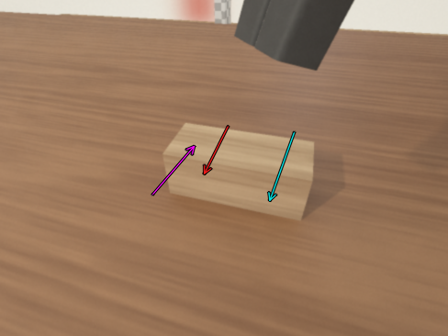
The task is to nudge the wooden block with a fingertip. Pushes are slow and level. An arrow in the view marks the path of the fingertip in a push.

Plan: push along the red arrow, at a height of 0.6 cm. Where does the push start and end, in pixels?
From [228, 126] to [204, 173]

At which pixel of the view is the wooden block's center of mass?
[239, 168]

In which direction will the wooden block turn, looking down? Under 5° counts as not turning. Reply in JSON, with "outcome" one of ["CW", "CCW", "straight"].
{"outcome": "CCW"}
